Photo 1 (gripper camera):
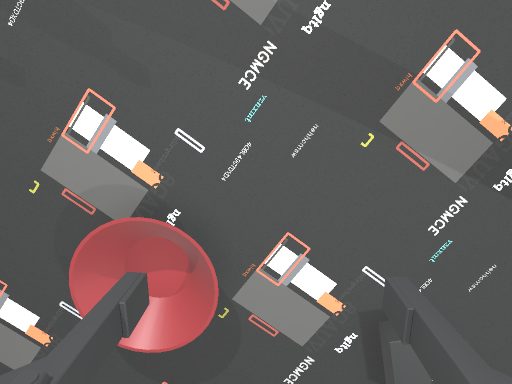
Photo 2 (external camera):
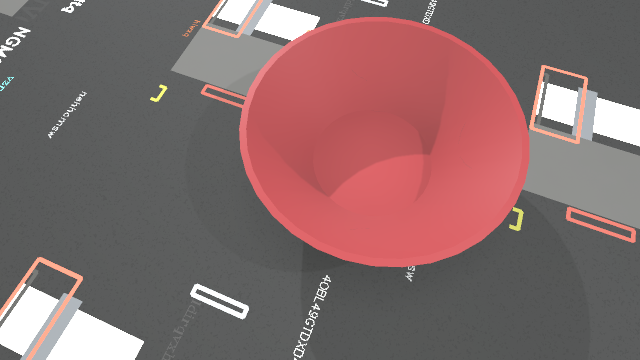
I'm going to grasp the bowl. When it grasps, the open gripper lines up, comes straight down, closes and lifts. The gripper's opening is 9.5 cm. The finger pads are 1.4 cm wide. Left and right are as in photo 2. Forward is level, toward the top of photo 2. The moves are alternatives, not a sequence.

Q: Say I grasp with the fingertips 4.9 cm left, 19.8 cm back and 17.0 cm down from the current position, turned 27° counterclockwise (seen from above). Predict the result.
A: The fingers miss it, and close on air.

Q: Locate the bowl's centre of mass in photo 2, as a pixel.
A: (375, 147)

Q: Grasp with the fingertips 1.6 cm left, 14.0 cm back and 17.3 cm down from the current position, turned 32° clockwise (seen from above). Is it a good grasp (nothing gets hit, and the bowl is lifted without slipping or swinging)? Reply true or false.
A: false
